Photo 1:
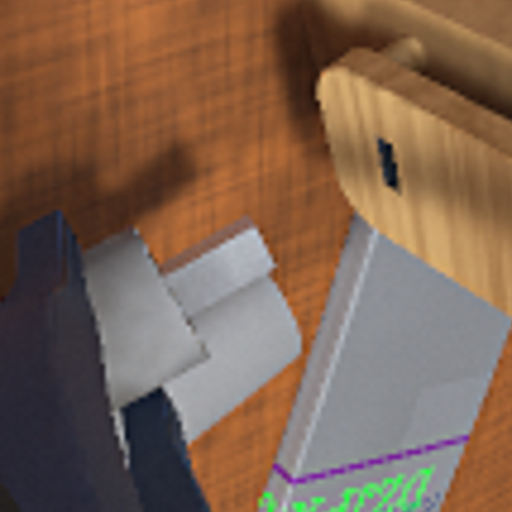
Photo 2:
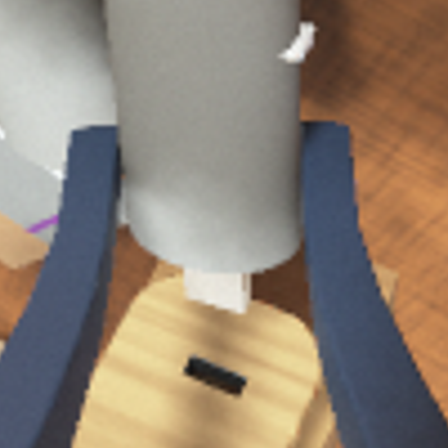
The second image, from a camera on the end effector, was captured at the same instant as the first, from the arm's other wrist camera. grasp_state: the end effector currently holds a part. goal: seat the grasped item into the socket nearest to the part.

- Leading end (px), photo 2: (218, 299)
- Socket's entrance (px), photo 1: (388, 165)
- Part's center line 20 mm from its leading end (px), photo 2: (211, 171)
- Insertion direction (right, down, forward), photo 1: [0.81, -0.54, 0.23]
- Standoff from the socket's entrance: 18 mm
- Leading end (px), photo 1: (262, 240)
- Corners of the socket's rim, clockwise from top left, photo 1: (376, 137), (391, 145), (400, 193), (385, 184)
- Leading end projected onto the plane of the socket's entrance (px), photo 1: (374, 157)
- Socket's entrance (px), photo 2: (215, 375)

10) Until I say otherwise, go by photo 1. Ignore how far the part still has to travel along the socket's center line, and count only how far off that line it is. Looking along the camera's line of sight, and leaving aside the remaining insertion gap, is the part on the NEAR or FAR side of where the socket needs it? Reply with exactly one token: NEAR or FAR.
FAR

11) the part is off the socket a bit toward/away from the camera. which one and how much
away, 2 mm
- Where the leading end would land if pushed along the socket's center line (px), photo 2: (223, 358)

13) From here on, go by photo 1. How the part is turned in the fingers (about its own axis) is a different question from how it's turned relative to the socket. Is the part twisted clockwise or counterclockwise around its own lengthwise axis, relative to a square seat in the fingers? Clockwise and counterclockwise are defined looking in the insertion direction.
Clockwise
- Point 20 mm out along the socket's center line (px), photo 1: (265, 258)
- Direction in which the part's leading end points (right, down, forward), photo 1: [0.86, -0.50, -0.10]
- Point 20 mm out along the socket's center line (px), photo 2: (208, 311)

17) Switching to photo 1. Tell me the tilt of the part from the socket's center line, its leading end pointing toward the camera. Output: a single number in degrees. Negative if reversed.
+18

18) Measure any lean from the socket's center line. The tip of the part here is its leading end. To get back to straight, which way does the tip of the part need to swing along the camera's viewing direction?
Away from the camera
